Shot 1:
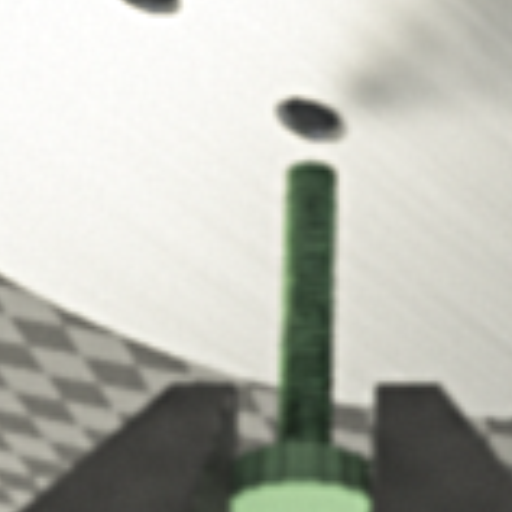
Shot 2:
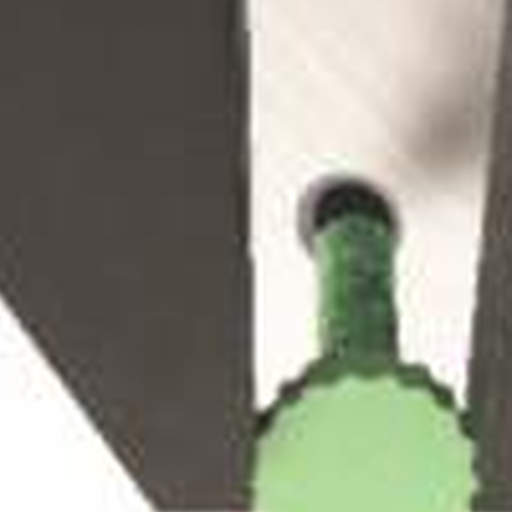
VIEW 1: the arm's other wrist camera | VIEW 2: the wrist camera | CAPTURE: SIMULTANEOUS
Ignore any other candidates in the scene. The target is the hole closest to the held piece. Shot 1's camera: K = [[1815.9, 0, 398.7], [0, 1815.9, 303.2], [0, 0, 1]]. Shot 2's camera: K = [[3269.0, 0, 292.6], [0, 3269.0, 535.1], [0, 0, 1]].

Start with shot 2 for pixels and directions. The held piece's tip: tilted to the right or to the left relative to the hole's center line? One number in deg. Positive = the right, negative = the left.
-16
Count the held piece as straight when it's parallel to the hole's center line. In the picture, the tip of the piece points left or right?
left
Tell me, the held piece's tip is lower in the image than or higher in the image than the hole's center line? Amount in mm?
higher, 0.4 mm
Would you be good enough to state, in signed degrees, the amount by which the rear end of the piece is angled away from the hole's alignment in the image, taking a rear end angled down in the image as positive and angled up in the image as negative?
+2°
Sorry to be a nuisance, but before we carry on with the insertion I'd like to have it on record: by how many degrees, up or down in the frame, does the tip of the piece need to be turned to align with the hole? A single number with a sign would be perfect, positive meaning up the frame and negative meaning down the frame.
-2°
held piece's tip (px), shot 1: x=311, y=172
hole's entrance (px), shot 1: x=310, y=120
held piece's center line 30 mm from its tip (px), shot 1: x=303, y=489
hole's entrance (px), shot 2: x=349, y=225
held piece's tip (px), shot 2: x=354, y=251
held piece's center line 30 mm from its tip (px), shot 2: x=363, y=465
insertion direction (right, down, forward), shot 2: [0.27, -0.41, 0.87]
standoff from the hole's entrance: 5.5 mm
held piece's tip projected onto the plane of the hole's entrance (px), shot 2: x=376, y=221
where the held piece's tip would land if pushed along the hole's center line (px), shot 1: x=329, y=122
